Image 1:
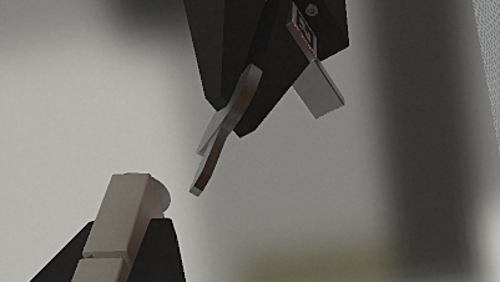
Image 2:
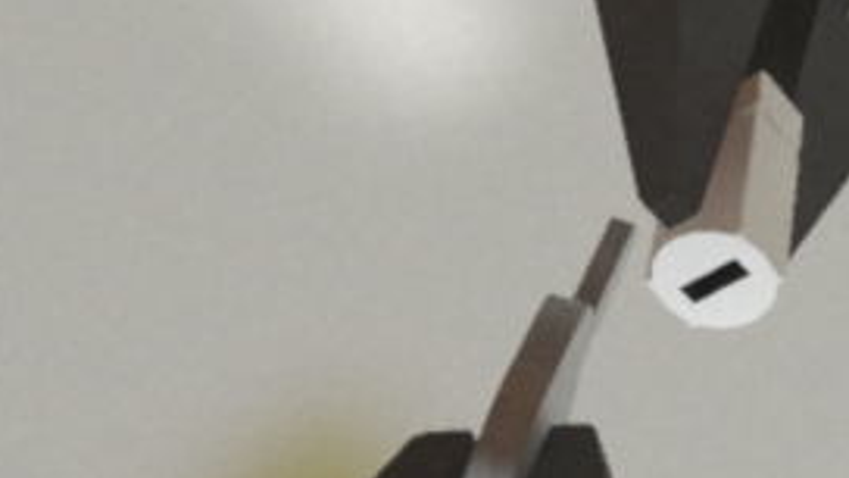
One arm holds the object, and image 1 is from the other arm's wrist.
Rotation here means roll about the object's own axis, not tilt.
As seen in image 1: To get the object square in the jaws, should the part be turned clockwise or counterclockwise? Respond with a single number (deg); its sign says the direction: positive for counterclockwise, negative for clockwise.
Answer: -23.6
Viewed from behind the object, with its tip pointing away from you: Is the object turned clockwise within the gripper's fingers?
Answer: Yes
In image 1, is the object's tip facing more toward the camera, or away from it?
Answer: Toward
